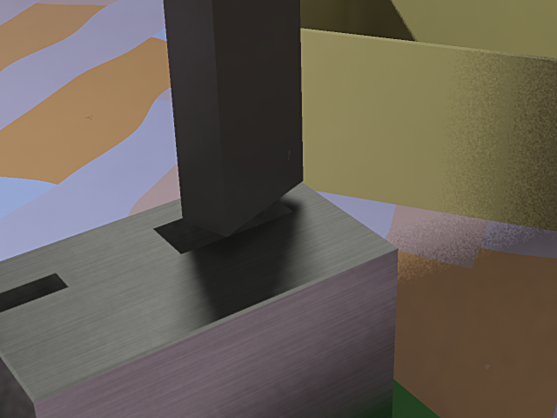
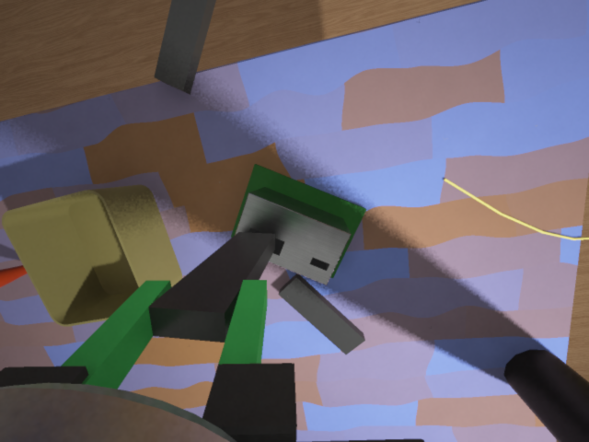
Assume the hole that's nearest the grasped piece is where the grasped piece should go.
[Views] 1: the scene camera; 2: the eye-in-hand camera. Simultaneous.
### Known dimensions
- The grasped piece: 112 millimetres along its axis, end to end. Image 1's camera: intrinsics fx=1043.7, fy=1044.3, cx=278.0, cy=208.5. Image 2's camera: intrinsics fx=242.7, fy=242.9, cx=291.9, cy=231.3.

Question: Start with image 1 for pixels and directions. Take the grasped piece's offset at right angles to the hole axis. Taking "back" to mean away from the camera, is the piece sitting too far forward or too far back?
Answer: too far back

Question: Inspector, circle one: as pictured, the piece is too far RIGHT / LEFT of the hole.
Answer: Right

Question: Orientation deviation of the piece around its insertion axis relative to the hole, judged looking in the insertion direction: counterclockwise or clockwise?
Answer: counterclockwise
